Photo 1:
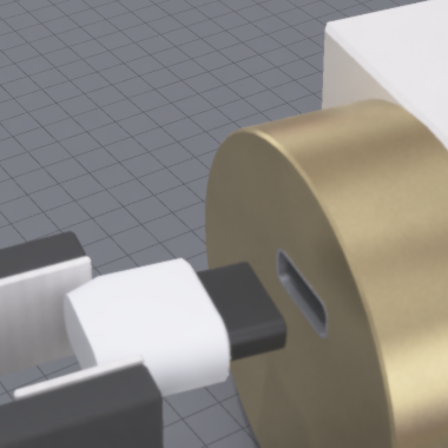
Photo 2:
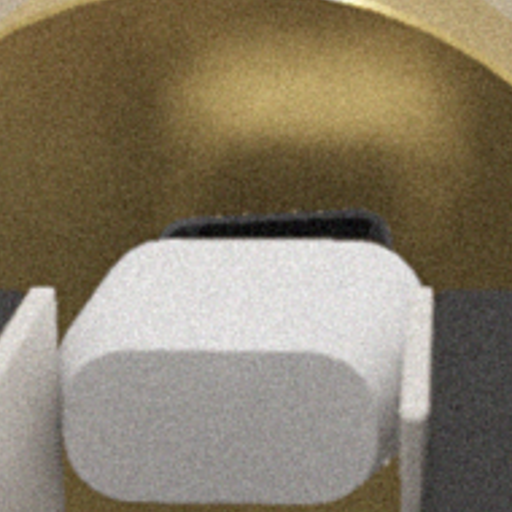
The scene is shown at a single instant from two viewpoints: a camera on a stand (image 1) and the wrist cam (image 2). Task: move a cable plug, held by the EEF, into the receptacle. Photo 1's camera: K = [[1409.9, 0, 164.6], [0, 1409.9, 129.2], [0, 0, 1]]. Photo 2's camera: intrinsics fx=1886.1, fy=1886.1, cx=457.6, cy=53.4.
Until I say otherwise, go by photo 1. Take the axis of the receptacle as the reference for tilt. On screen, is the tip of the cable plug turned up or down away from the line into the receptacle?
down
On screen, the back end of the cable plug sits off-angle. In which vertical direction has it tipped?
Up
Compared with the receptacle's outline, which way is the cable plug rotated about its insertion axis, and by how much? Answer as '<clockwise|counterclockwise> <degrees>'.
clockwise 3
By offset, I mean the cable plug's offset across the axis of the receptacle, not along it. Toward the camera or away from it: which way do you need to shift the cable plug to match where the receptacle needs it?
Away
